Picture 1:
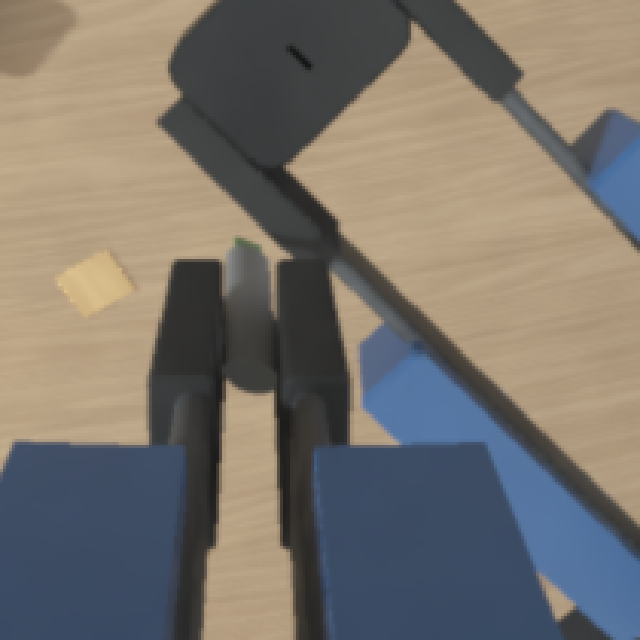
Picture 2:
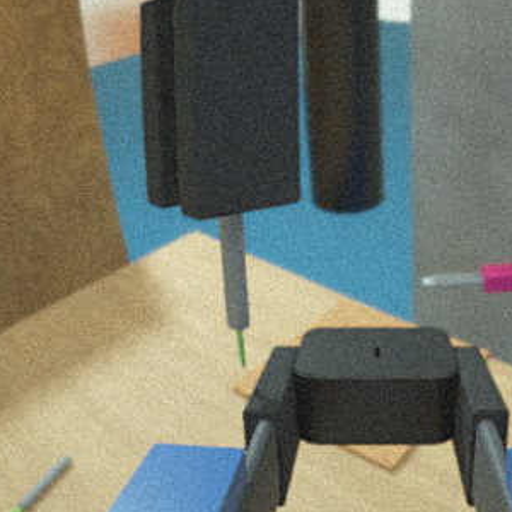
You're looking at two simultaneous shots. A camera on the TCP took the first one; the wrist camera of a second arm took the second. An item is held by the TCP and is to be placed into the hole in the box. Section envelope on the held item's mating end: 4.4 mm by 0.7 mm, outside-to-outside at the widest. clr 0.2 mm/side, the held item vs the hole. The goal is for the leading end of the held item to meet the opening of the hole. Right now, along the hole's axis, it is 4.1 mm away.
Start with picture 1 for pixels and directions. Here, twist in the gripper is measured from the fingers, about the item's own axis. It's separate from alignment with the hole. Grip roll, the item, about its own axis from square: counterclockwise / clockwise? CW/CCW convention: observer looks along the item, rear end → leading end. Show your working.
Across its leading end, its midline runs from (234, 237) to (261, 248)
Square in the fingers, that would run from (232, 242) to (262, 242)
So it's rolled about 23° clockwise
=> clockwise

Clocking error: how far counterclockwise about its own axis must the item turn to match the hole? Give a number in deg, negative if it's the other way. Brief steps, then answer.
Across its leading end, its midline runs from (234, 237) to (261, 248)
Matched to the hole, that would run from (237, 232) to (258, 252)
So it's rolled about 21° counterclockwise
=> -21

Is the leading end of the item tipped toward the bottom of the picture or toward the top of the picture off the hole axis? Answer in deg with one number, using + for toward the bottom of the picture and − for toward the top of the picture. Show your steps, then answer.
Leading end at (247, 242)
30 mm back along its center line: (249, 320)
If it were straight, that would be at (246, 317)
The difference has a component of 2.7 px toward the bottom of the picture
At about 7.35 px/mm, that's 2.7 / 7.35 = 0.4 mm
Its rear end leans asin(0.4 / 30) = 1° that way, so its leading end points toward the top of the picture
=> -1

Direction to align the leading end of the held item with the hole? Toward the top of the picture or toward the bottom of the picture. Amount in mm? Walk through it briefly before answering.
Leading end at (247, 242), hole at (299, 57)
Gap along the axis ≈ 4.1 mm
Pushed straight in, it lands at (247, 234)
Its miss has a component of 177.2 px toward the bottom of the picture
Scale that way ≈ 6.43 px/mm
Offset = 177.2 / 6.43 = 27.6 mm
=> up, 27.6 mm

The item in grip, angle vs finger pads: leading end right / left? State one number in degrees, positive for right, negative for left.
-1

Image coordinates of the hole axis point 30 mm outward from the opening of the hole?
(309, 95)

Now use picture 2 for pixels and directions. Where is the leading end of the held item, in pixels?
(242, 362)

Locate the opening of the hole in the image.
(377, 352)

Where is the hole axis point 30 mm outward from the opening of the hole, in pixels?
(377, 208)

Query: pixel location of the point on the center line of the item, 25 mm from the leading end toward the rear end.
(231, 232)

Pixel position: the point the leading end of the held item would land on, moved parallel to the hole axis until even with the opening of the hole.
(243, 382)
